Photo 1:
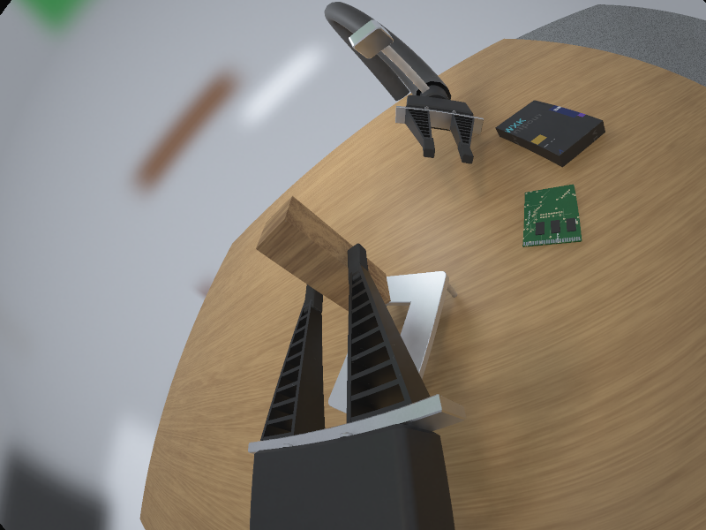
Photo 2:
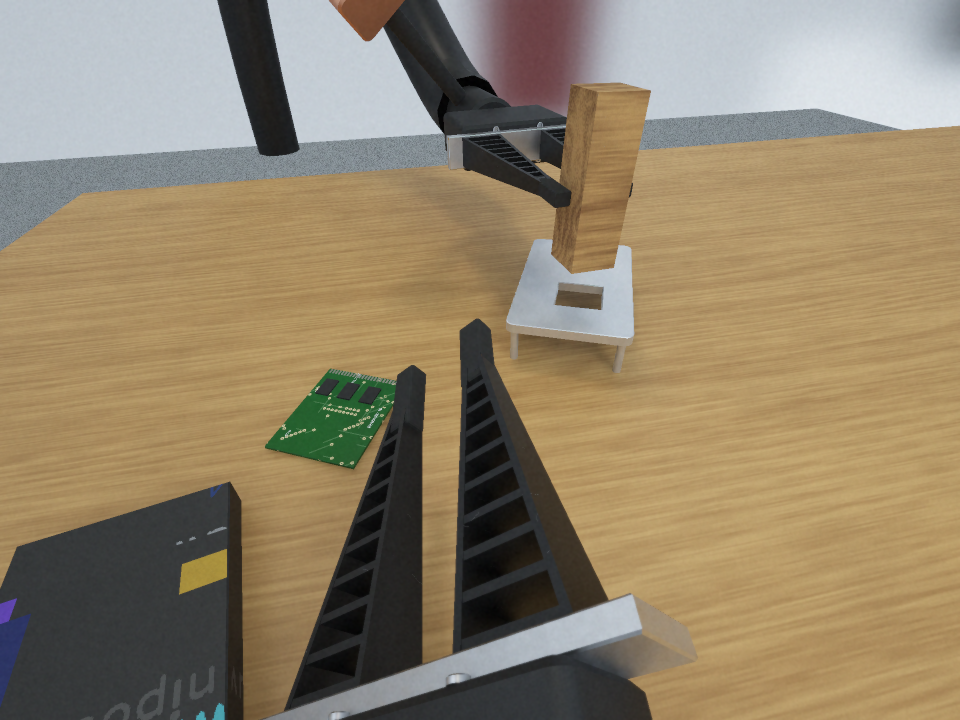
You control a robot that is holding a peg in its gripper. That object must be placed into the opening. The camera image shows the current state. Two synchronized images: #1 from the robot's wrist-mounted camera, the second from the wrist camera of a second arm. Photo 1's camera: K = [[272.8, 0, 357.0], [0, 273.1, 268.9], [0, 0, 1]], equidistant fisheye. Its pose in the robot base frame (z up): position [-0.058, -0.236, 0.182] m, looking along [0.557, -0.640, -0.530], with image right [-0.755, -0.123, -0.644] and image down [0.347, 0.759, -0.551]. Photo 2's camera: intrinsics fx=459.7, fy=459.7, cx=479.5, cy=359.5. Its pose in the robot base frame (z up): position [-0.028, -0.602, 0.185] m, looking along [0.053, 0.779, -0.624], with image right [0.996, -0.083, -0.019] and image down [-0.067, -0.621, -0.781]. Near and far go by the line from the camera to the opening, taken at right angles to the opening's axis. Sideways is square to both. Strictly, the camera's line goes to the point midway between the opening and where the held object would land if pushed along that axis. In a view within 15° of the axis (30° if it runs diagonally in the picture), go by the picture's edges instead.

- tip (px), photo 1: (373, 296)
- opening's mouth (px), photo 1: (390, 318)
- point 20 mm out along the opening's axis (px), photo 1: (375, 306)
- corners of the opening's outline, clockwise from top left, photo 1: (382, 302), (410, 302), (399, 336), (371, 333)
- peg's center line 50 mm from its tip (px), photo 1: (324, 259)
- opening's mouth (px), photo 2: (579, 295)
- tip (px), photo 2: (581, 260)
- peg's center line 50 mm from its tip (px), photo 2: (595, 175)
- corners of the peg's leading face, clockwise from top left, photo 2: (551, 254), (591, 248), (613, 268), (571, 274)
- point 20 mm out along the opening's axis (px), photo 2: (583, 267)
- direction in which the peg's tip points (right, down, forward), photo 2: [-0.01, 0.79, 0.61]
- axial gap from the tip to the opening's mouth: 26.9 mm
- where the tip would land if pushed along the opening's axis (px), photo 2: (576, 299)
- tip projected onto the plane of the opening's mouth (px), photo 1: (393, 312)
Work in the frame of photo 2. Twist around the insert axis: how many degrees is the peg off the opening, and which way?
31°, counterclockwise
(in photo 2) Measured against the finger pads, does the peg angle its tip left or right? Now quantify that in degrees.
left, 2°
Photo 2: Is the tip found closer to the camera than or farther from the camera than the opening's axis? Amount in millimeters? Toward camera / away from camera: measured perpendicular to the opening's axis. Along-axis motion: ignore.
closer, 5.2 mm
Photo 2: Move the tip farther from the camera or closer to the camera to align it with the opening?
farther
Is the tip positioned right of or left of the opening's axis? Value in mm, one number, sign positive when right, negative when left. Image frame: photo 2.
-1.4
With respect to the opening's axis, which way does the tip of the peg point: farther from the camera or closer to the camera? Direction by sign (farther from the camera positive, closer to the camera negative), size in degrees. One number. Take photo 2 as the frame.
-1
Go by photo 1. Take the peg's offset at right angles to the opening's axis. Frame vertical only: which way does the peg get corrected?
Toward the bottom
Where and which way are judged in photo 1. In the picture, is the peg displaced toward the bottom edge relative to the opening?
No
